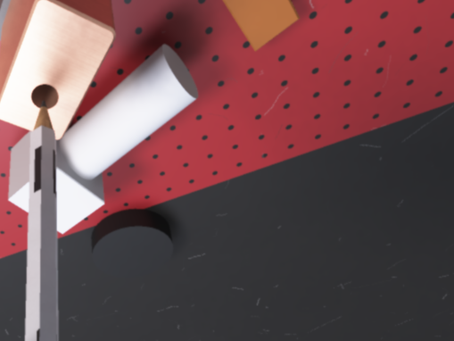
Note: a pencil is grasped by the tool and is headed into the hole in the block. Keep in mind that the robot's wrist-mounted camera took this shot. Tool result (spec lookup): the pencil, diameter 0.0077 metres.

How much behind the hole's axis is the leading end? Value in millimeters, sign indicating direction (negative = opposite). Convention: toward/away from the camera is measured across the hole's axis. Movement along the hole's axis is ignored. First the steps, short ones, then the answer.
Leading end at [43, 101], hole at [44, 97]
Gap along the axis ≈ 1.3 mm
Pushed straight in, it lands at [43, 98]
Its miss has a component of 1.7 px away from the viewer
Scale that way ≈ 3.12 px/mm
Offset = 1.7 / 3.12 = 0.5 mm
Final answer: 0.5
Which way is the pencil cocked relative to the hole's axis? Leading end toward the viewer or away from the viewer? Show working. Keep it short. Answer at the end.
If it were straight, the pencil would be seen about 35° from end-on
It's seen about 36° from end-on
Its rear end leans 36 - 35 = 1° away from the viewer, so its leading end points toward the viewer
Final answer: Toward
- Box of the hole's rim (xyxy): [30, 83, 58, 109]
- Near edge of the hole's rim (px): [44, 83]
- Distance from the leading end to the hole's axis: 0.6 mm
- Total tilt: 2°
